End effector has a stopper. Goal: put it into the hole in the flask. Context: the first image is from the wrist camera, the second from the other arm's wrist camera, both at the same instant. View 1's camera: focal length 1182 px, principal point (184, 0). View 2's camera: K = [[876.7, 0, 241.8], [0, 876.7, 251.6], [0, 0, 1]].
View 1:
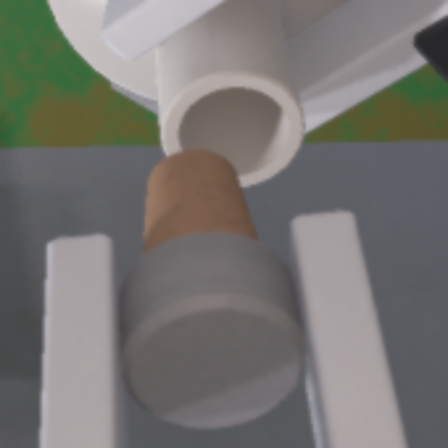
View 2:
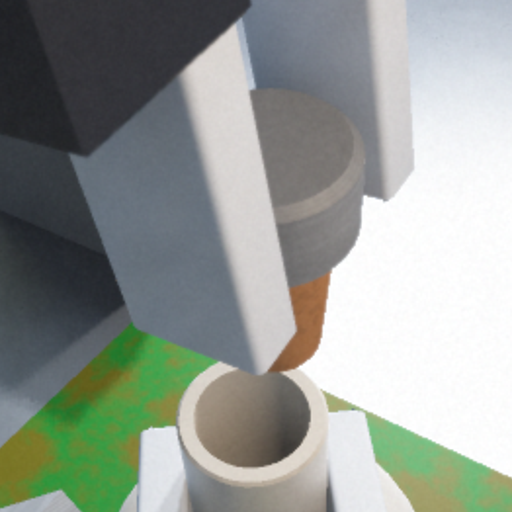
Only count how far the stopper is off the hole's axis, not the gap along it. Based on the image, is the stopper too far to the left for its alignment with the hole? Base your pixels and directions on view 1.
Yes
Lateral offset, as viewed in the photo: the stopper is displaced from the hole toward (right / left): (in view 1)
Left
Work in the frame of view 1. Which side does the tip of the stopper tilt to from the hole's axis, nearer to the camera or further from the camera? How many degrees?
0 degrees
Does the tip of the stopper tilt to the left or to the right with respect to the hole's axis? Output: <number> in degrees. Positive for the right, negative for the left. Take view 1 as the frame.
-1
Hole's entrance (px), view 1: (233, 133)
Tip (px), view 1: (193, 185)
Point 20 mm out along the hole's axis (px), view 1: (250, 243)
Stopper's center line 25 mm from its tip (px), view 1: (213, 349)
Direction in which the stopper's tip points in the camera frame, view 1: [-0.07, -0.50, 0.86]
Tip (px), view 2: (274, 333)
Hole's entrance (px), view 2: (251, 415)
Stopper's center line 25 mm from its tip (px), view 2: (263, 166)
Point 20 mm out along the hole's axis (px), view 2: (242, 306)
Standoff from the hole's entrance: 9.4 mm
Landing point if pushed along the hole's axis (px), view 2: (276, 381)
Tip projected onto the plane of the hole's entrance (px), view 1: (188, 137)
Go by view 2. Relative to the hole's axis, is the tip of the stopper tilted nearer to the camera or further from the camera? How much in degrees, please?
0 degrees
